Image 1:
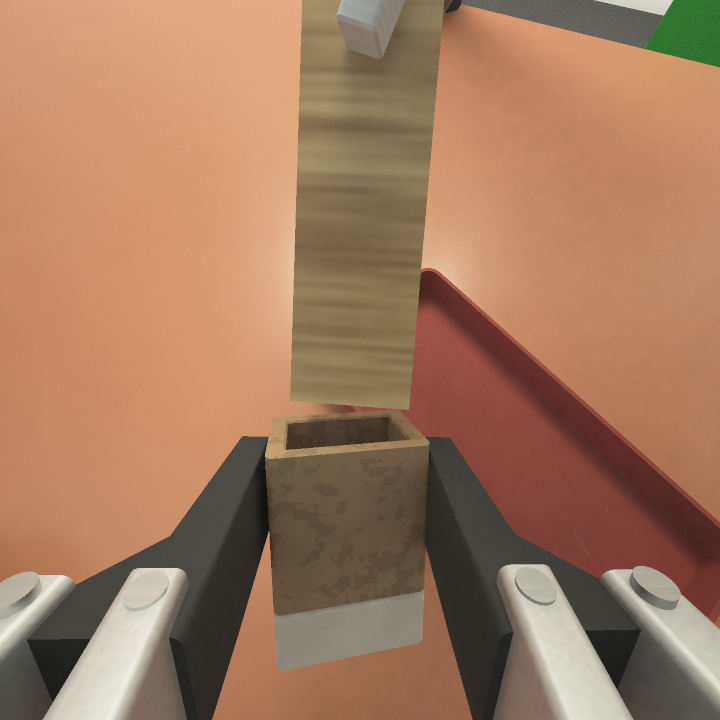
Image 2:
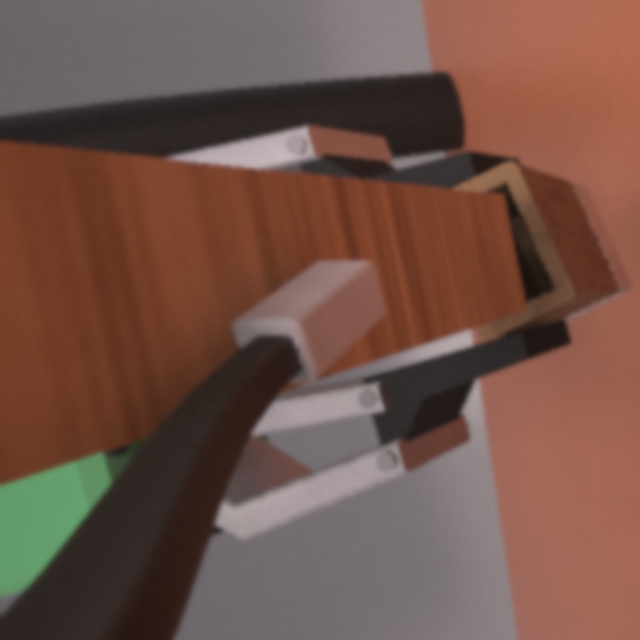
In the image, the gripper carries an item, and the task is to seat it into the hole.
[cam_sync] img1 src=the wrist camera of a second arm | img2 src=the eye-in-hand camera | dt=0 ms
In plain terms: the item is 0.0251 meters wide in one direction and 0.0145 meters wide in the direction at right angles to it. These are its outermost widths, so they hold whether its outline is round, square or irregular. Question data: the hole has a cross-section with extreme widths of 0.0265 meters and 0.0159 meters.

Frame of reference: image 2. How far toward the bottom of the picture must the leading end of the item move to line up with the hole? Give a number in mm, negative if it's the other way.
-1.9
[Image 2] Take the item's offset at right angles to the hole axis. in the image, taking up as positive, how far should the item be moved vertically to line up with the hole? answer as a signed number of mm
+1.9 mm
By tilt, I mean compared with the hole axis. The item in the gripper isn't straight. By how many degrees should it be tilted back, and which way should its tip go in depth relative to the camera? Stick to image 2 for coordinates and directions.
2°, tip toward the camera
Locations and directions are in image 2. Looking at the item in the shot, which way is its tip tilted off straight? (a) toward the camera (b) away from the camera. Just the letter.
b
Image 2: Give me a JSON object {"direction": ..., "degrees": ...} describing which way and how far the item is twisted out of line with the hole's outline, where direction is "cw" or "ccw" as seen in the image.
{"direction": "cw", "degrees": 15}
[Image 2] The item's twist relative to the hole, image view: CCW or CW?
CW
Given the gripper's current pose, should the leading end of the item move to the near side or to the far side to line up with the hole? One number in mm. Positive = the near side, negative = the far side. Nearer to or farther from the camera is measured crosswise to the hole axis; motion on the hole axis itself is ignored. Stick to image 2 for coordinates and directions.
-0.3
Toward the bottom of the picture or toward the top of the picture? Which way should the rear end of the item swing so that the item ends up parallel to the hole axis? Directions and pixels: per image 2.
up
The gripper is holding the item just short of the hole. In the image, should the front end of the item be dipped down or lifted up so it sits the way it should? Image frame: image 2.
down
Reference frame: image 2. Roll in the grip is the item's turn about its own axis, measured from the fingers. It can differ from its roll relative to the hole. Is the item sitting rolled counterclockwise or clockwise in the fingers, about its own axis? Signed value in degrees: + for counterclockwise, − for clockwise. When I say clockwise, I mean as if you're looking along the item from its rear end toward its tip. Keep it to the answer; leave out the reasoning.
10
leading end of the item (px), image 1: (351, 396)
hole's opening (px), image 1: (343, 429)
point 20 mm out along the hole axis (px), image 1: (343, 345)
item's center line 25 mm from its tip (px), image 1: (358, 286)
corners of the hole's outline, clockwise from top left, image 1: (287, 421), (388, 414), (408, 438), (285, 449)
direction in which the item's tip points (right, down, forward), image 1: [-0.06, 0.99, 0.15]
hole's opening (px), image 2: (498, 250)
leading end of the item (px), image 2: (481, 259)
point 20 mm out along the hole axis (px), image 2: (452, 248)
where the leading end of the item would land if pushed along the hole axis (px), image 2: (499, 259)
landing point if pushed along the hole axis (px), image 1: (352, 430)
